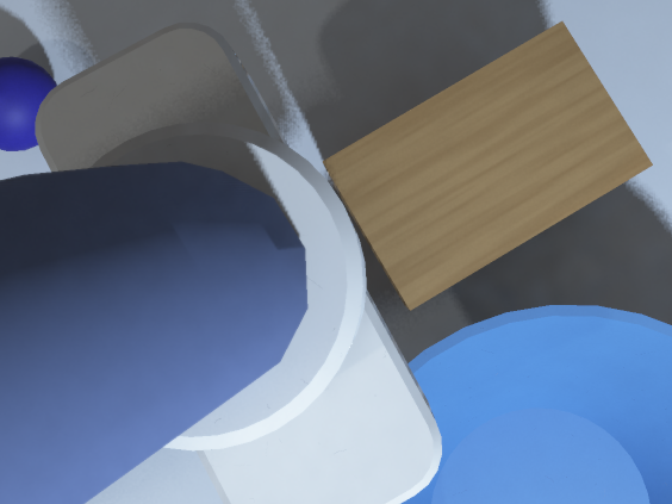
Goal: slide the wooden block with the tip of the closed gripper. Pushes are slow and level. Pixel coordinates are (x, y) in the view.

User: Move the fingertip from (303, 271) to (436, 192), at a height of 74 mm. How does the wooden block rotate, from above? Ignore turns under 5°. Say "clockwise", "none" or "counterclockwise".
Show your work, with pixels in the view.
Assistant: In the view, it goes mostly right.
The center of mass is at (475, 177). Projected to the push's height, it's at (484, 166).
The push's line passes through the center of mass.
Pushing right, through the center of mass, slides it with almost no turn.
Answer: none
